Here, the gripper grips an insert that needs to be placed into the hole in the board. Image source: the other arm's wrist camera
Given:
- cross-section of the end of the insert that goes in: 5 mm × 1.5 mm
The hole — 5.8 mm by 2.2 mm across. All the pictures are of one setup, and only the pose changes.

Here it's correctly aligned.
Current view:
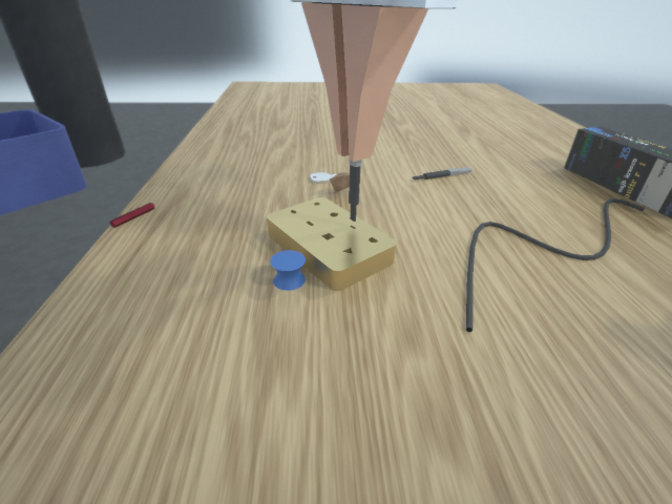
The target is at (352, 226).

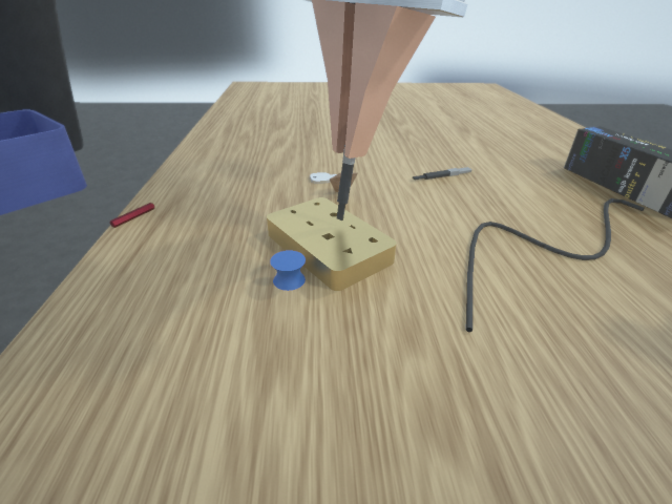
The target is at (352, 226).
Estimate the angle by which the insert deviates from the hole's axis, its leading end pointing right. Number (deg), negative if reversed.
-7
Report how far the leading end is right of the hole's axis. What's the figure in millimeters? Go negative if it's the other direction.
-9.3
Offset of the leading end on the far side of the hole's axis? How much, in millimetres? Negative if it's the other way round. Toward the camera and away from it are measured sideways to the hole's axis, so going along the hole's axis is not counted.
+0.6
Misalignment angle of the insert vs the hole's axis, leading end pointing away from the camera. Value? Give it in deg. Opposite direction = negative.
-5
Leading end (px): (339, 219)
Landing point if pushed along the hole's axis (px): (339, 225)
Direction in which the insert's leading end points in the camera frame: [-0.14, 0.86, 0.48]

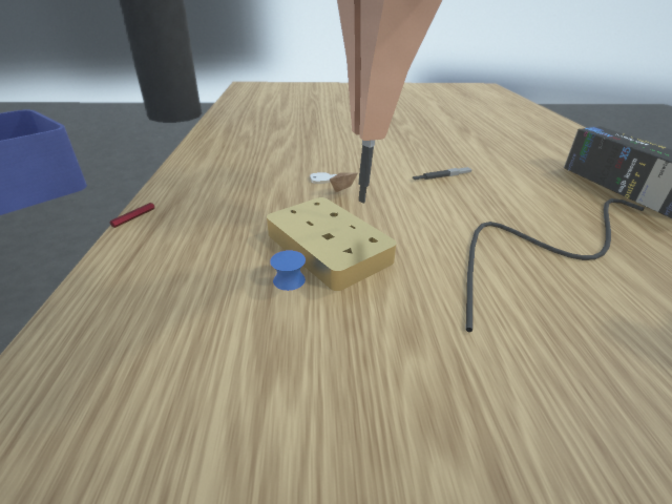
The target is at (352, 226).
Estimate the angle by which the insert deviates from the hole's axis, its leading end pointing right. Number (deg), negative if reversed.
-3
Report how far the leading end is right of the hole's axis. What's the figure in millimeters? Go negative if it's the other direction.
+5.6
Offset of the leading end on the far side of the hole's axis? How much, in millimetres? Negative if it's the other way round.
+5.8
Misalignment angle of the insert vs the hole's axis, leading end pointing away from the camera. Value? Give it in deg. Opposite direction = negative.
+2
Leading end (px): (361, 201)
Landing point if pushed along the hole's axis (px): (360, 222)
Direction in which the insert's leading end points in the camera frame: [-0.07, 0.81, 0.58]

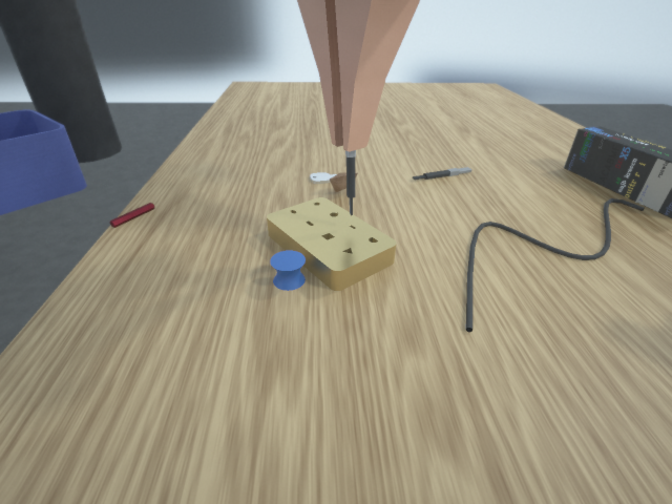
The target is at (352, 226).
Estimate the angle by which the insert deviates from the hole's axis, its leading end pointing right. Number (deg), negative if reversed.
+2
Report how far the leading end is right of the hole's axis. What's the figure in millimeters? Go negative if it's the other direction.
-1.4
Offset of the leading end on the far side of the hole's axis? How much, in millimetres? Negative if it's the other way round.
-1.8
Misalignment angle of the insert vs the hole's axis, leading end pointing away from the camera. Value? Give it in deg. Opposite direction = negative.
-3
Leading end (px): (351, 214)
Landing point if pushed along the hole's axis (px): (350, 227)
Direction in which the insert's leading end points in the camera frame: [0.02, 0.86, 0.51]

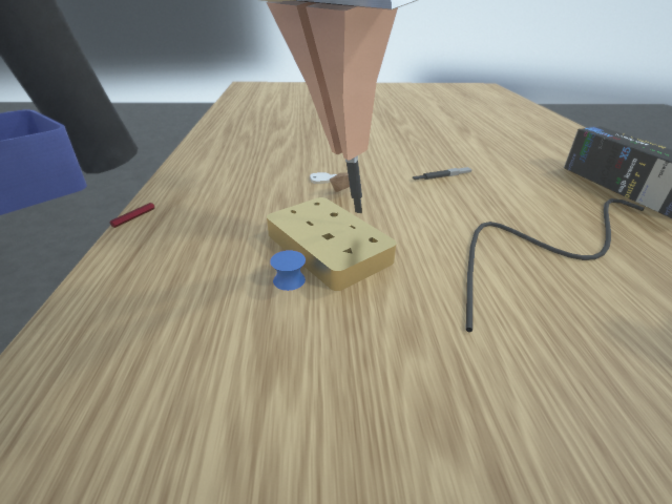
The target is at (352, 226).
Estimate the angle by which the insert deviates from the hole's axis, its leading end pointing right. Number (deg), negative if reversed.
+9
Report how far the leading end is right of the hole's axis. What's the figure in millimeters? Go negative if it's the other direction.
+4.0
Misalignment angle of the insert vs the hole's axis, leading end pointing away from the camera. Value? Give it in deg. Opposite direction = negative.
+9
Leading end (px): (358, 212)
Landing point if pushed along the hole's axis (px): (358, 226)
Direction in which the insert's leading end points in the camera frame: [0.14, 0.73, 0.67]

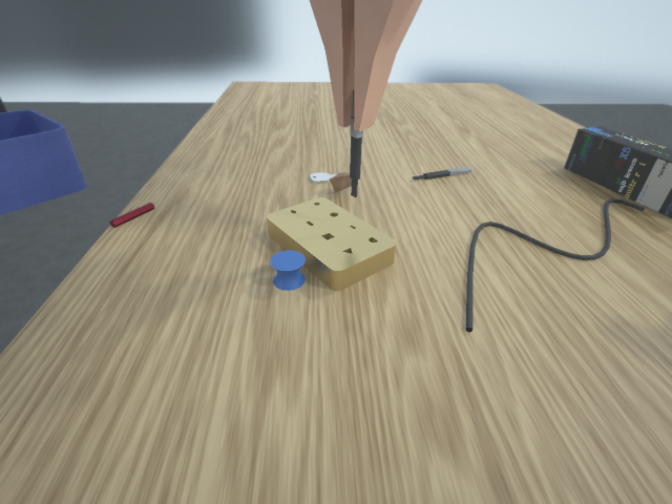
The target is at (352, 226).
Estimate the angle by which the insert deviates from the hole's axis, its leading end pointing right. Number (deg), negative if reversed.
0
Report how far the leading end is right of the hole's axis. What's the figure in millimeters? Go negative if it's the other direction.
0.0
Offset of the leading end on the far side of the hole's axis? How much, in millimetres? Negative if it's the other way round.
0.0
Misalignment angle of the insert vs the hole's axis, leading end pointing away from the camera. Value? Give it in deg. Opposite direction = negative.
0
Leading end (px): (353, 196)
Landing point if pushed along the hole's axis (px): (352, 226)
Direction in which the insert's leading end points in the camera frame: [-0.02, 0.83, 0.56]

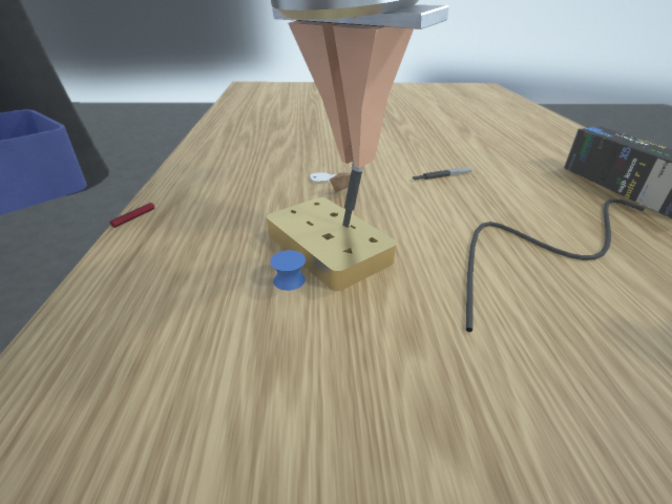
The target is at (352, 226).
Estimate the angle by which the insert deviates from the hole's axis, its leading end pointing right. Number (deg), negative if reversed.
-9
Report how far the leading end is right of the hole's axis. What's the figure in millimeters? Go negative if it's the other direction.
-5.0
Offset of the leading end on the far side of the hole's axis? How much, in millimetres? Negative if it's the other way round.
-0.4
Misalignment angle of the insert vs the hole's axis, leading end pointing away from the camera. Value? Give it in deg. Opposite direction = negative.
-8
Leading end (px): (345, 226)
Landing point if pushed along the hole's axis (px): (345, 226)
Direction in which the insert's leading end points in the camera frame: [-0.18, 0.89, 0.43]

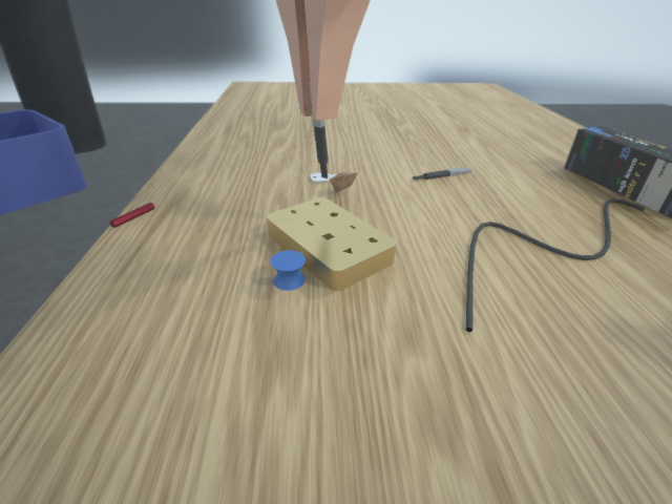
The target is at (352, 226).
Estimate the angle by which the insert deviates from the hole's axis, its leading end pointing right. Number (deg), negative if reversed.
+4
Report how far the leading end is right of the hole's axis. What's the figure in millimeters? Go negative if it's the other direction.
-20.9
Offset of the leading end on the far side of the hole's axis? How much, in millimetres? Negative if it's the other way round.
+23.7
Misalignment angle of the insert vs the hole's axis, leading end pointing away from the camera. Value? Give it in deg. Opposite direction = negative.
+12
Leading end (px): (324, 177)
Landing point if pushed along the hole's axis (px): (324, 210)
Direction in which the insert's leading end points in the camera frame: [0.06, 0.70, 0.71]
